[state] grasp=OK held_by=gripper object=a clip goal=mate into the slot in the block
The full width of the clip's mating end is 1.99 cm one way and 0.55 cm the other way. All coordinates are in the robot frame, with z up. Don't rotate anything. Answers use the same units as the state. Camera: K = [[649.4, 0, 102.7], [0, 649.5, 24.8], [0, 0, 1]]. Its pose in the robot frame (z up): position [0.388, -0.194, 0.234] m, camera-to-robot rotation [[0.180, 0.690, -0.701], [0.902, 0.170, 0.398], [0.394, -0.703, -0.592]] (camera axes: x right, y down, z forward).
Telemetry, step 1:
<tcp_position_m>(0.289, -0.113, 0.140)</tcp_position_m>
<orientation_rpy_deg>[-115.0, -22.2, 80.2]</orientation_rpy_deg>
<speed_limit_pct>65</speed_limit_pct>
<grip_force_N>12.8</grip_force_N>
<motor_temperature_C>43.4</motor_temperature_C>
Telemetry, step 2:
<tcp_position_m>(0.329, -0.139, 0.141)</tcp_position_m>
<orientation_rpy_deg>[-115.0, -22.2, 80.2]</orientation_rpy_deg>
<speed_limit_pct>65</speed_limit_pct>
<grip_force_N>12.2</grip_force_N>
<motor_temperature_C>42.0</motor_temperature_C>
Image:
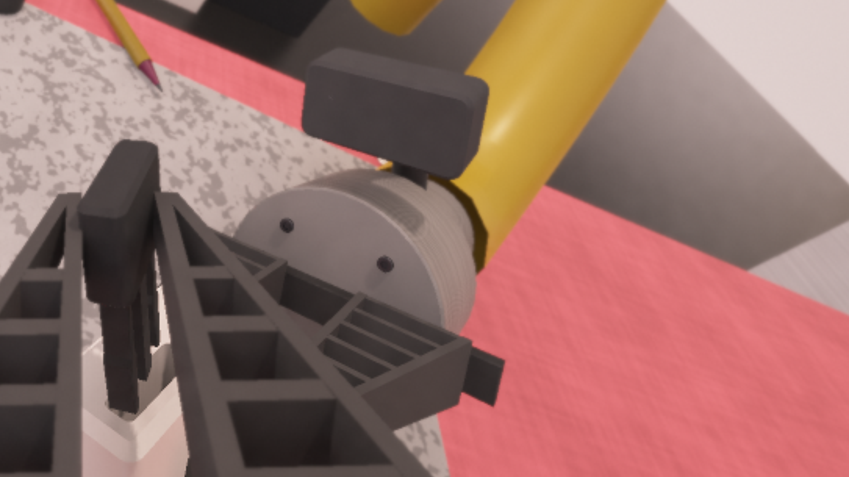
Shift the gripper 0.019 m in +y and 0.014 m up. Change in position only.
(0.000, 0.019, 0.014)
